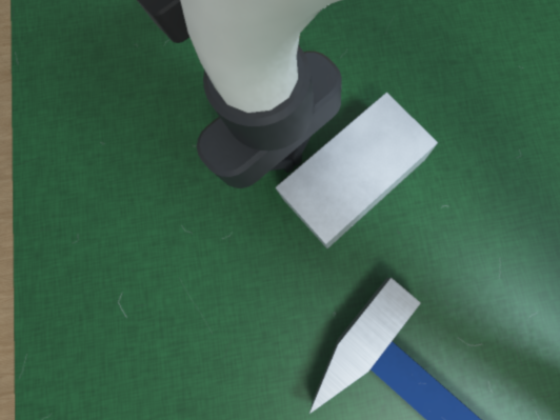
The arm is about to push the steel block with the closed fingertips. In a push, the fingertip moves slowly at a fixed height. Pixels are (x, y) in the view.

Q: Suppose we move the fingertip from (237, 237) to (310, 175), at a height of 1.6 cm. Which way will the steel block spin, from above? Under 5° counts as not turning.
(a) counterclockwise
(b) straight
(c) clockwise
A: c
